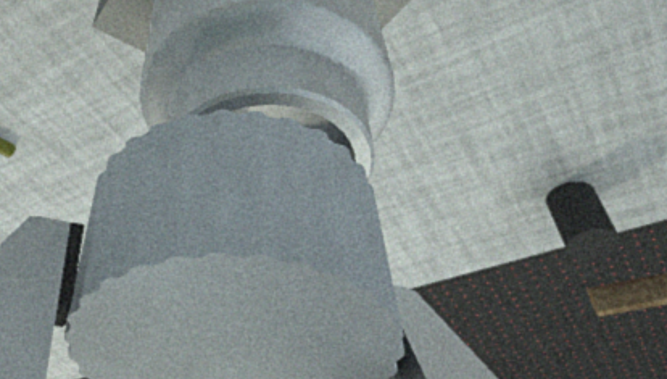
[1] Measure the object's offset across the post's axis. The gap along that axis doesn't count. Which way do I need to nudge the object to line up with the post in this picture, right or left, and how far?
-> Right, 7.2 mm

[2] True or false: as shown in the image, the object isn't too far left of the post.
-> False

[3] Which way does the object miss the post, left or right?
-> left

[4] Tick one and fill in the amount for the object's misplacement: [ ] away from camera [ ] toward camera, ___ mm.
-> Toward camera, 6.5 mm

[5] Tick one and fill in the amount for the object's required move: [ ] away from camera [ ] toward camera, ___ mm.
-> Away from camera, 6.5 mm

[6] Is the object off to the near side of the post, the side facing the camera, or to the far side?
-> near
